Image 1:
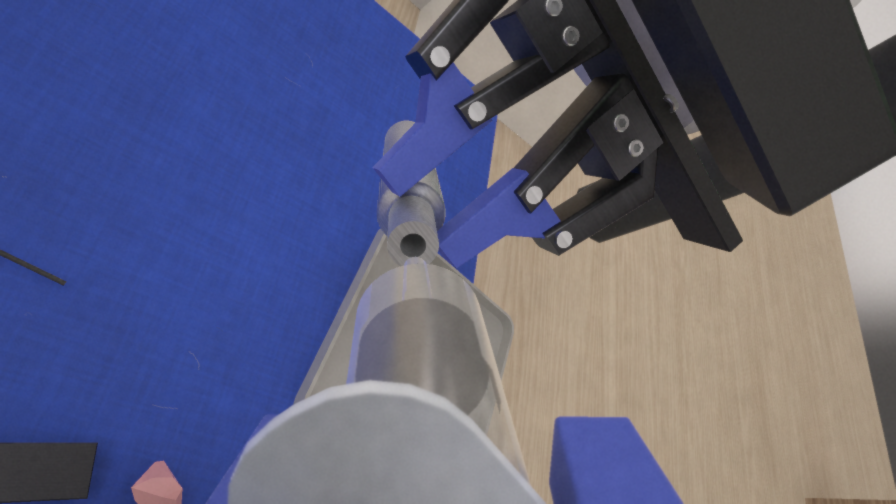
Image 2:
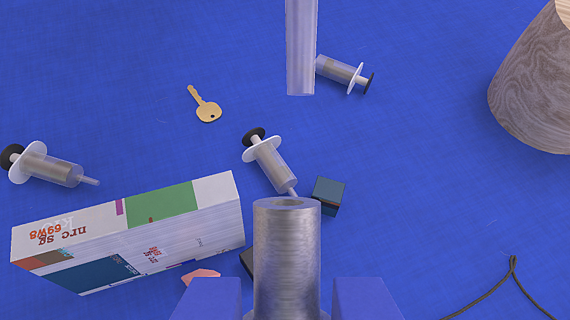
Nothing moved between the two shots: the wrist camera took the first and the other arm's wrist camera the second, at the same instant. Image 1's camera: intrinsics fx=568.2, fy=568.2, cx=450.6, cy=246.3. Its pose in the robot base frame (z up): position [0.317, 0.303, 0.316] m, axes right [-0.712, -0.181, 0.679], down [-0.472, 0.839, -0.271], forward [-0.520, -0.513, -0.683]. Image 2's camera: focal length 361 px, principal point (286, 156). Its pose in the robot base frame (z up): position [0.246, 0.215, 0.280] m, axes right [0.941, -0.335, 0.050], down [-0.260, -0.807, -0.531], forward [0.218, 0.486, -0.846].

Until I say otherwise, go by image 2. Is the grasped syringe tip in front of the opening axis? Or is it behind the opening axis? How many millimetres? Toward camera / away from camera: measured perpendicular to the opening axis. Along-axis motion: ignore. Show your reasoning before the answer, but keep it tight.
Image 2: tip at (300, 94), opening at (286, 202)
Image 1: tip at (415, 267), opening at (413, 245)
Let g be the gap along the axis, d the offset away from image 2's camera, and s the offset to the right in image 2
s ≈ 2.2 mm
In image 2 it looks 17.5 mm out along the axis: 0.98 g + 0.19 d = 17.5
In image 1 it looks 0.2 mm across the axis (right is positive): -0.84 d - 0.54 s = 0.2
Solving: g = 18.2 mm, d = -1.7 mm
Final answer: In front, 1.7 mm
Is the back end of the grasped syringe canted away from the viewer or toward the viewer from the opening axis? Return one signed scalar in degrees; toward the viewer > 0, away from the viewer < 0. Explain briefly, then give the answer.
Tip at (300, 94)
10 mm back along its center line: (301, 32)
If it were straight, that would be at (300, 32)
The difference has a component of 0.1 px toward the viewer
At about 1.72 px/mm, that's 0.1 / 1.72 = 0.1 mm
Its back end leans asin(0.1 / 10) = 1° that way, so its tip points away from the viewer
Final answer: +1
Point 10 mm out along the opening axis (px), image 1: (414, 263)
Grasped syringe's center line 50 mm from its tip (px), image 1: (427, 446)
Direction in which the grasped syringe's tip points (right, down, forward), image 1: [-0.08, -0.36, 0.93]
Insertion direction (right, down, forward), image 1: [-0.08, -0.37, 0.92]
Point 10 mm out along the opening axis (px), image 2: (286, 144)
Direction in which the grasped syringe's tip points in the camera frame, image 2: [-0.01, 1.00, 0.07]
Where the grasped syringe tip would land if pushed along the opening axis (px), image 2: (300, 204)
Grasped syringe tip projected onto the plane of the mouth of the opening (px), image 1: (413, 234)
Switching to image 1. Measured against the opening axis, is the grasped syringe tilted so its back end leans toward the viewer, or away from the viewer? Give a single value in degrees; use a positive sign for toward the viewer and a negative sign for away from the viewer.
+1
